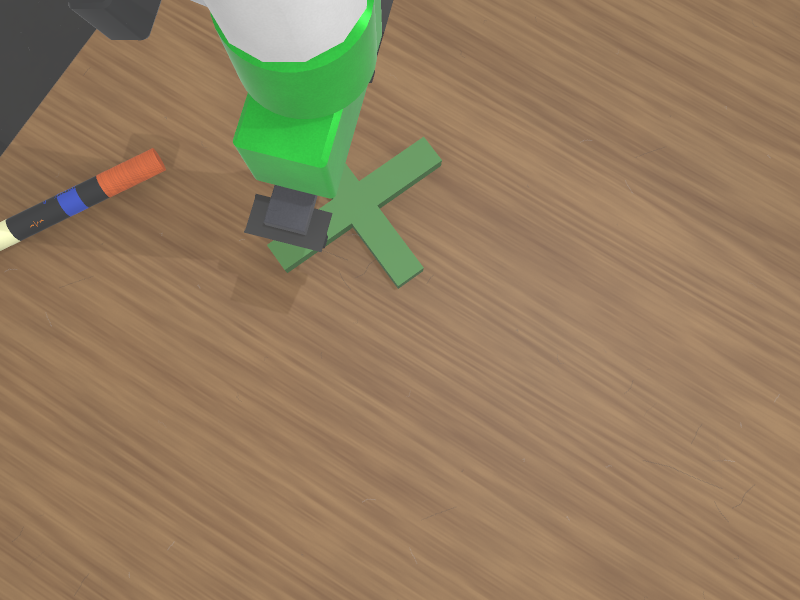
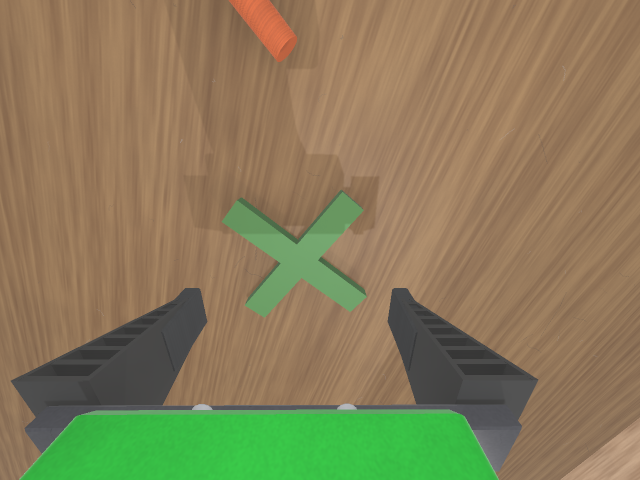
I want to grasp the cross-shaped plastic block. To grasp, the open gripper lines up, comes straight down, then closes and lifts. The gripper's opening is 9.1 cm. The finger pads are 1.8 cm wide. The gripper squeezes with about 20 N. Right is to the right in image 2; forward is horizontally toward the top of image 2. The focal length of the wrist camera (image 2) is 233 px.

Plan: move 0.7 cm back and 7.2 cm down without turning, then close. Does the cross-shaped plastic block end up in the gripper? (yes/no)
yes

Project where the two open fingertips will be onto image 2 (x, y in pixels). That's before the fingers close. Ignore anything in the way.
(247, 255) and (363, 255)

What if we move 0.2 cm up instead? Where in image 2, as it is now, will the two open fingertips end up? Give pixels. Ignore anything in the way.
(202, 308) and (390, 308)

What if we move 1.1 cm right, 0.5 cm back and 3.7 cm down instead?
(248, 275) and (389, 275)

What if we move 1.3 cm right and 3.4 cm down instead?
(249, 270) and (394, 270)

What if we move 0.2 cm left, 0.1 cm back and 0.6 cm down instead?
(206, 298) and (382, 299)
